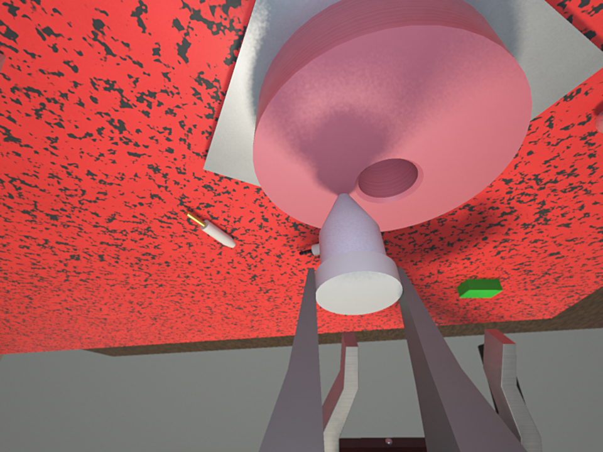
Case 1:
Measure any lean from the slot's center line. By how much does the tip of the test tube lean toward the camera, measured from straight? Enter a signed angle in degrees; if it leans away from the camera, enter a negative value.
-9°

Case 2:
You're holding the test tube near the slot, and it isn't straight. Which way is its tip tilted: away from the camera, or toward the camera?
away

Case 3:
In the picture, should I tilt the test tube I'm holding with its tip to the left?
No

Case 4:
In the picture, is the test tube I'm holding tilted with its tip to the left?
Yes

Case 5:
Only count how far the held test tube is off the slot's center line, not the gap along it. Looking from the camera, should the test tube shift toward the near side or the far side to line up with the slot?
Near side

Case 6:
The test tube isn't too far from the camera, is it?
Yes, it is.

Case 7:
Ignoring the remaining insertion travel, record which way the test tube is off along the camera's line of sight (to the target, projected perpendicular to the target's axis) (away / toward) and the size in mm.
Away, 2.6 mm

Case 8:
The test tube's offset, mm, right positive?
-22.1 mm
